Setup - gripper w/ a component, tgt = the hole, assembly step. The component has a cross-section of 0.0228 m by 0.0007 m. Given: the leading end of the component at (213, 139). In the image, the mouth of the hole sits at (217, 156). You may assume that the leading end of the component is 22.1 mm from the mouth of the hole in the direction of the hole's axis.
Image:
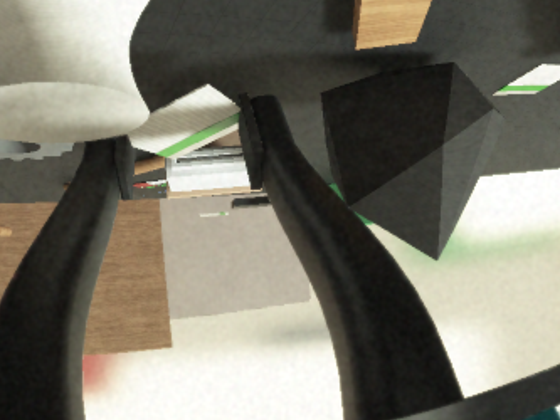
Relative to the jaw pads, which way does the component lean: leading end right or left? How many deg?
24° right

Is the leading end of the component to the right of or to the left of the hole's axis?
left

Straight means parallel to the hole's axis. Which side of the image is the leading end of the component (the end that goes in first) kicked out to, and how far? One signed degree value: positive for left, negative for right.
-24°

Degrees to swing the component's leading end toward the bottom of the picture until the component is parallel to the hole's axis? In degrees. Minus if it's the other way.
+4

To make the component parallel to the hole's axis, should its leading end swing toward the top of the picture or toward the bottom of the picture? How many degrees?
4° down

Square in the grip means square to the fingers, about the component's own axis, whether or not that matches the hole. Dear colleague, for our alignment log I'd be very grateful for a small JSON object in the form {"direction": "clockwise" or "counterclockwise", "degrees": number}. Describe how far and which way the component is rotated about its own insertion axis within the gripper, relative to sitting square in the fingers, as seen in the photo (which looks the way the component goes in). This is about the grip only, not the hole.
{"direction": "counterclockwise", "degrees": 16}

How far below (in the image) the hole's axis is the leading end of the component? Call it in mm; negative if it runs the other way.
+0.6

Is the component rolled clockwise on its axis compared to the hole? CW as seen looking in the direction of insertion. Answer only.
no

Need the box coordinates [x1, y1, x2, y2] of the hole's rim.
[176, 151, 257, 161]

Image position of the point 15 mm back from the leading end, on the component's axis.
(187, 127)

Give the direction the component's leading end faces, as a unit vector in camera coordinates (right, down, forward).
[0.33, 0.16, 0.93]

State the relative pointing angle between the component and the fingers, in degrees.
54

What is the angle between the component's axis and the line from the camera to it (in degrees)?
24

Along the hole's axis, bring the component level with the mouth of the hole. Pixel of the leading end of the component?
(211, 158)

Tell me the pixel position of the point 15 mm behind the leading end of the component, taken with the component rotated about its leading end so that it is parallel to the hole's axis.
(216, 121)
